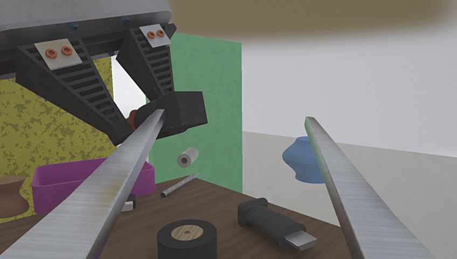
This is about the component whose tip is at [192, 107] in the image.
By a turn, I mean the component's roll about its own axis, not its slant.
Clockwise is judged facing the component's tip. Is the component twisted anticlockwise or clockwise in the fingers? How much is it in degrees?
16.7 degrees clockwise
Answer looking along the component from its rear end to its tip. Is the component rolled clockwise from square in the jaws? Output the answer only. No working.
no
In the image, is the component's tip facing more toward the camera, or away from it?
toward
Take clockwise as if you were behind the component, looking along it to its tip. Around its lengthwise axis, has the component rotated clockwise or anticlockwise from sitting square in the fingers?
anticlockwise
